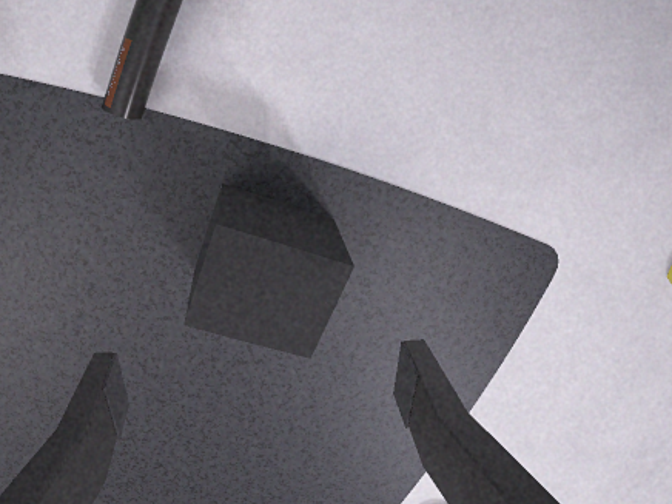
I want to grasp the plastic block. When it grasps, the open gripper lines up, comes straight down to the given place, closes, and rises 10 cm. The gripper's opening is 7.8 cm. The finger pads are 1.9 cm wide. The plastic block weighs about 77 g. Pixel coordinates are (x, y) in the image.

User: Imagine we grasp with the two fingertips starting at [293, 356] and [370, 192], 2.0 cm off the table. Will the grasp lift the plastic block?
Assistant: Yes.
